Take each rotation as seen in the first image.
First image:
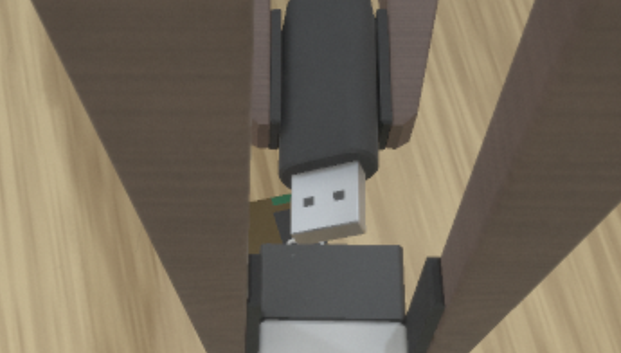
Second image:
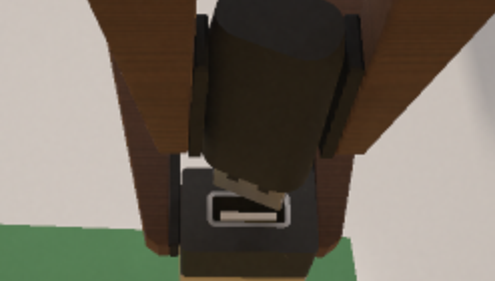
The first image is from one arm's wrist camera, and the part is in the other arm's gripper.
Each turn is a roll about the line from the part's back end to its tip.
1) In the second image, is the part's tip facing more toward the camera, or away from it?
Away
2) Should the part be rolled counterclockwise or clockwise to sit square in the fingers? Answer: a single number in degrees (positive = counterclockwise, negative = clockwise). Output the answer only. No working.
-24
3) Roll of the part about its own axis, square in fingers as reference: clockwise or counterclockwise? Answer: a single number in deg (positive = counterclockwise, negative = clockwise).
24
